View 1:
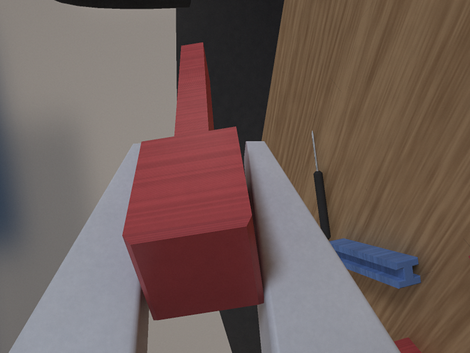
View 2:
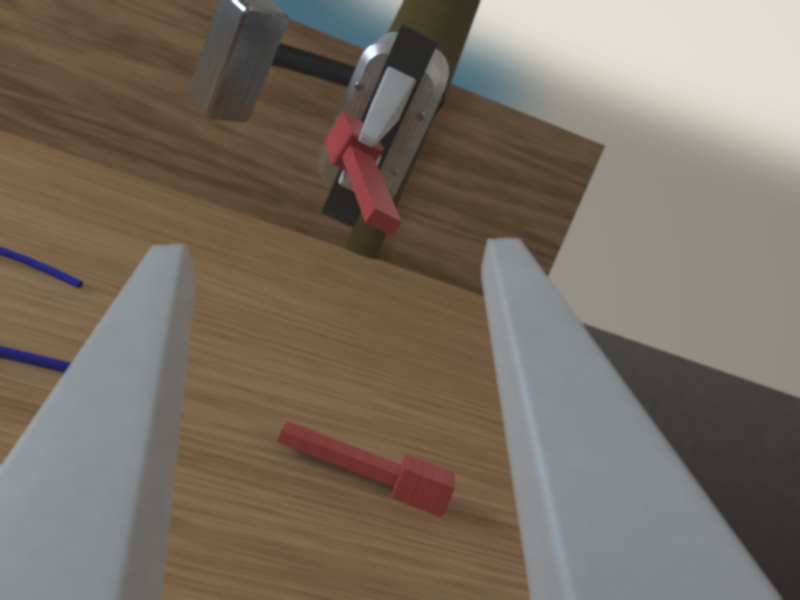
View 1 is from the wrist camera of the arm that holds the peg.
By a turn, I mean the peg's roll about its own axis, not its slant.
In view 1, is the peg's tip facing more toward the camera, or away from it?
Away
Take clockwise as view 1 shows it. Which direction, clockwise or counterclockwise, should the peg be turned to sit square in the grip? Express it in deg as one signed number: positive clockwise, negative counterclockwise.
9
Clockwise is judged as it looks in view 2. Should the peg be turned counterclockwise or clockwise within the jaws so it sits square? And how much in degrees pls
Counterclockwise, 9°
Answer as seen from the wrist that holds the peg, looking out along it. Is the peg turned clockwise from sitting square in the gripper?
No
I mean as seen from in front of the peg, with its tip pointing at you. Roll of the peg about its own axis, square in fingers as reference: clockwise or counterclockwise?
Clockwise
